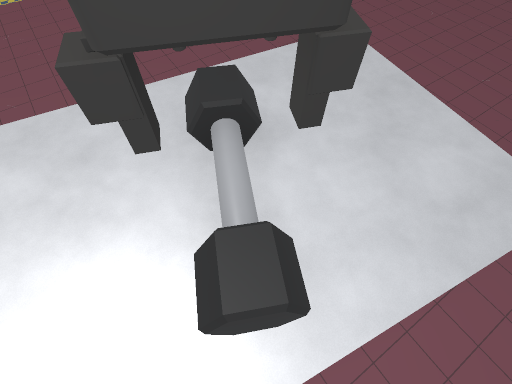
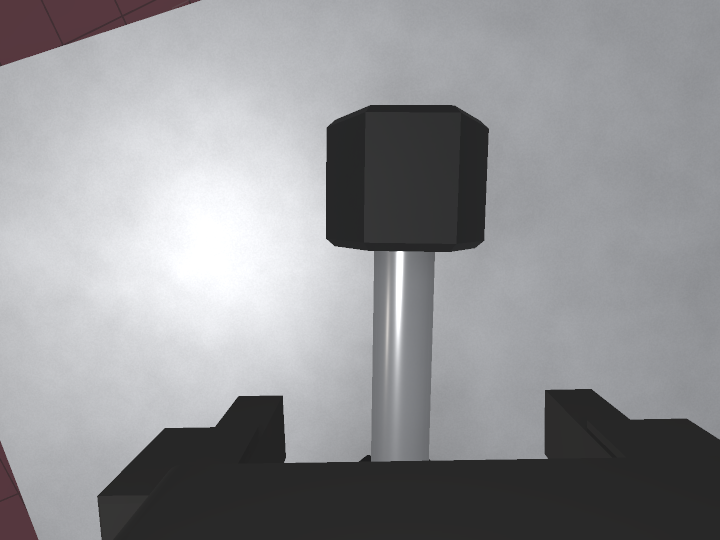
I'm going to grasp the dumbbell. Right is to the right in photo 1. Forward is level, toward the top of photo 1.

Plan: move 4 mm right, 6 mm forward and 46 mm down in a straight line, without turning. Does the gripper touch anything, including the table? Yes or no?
No
